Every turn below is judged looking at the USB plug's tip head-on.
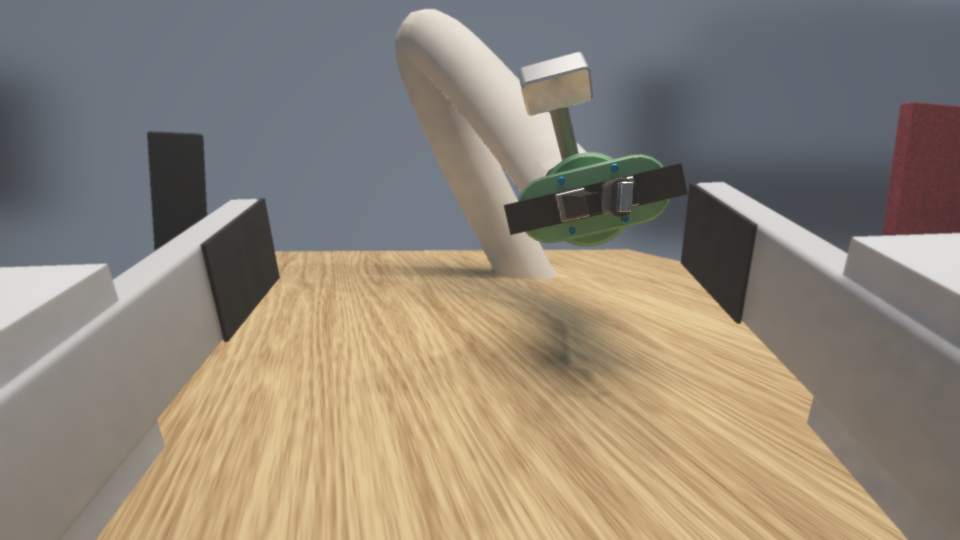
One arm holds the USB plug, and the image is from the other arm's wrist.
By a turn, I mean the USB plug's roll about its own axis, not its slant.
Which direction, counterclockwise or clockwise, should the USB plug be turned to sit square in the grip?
counterclockwise
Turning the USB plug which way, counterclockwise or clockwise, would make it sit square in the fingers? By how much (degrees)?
counterclockwise, 15.7°
